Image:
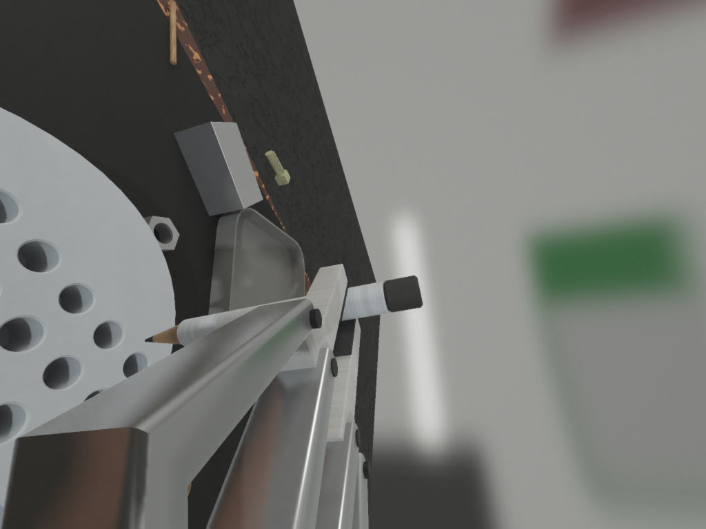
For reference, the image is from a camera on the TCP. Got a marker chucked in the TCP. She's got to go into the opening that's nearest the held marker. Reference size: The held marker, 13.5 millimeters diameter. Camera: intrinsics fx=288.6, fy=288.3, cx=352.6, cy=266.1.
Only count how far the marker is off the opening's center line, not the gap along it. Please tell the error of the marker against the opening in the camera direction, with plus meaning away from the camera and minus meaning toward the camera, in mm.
-3.3 mm
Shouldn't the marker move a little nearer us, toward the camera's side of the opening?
No
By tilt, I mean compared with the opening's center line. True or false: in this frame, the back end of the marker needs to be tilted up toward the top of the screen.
False
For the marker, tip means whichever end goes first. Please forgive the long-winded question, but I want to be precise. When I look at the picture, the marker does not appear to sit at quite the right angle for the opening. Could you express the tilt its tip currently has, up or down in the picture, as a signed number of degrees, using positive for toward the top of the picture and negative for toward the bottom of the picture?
-4°
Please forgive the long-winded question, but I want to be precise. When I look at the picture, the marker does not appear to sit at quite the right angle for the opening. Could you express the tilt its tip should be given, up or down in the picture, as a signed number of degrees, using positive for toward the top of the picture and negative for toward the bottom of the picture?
+4°
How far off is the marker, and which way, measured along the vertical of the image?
4.6 mm toward the bottom
